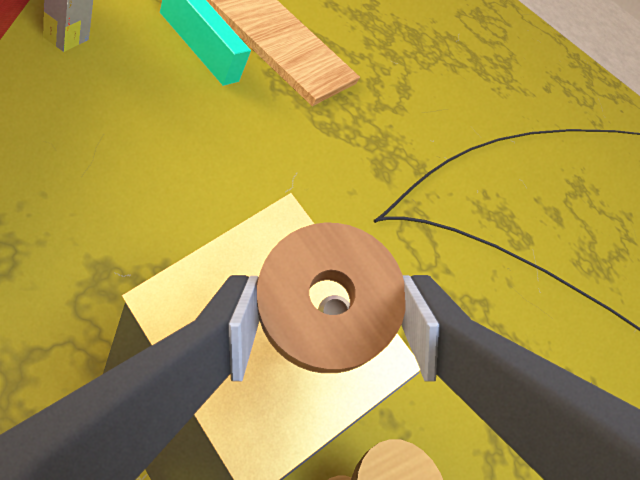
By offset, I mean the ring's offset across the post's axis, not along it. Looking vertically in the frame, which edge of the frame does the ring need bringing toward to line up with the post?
The bottom edge
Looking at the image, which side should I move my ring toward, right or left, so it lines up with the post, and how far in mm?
Right, 2 mm
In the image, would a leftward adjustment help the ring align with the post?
No
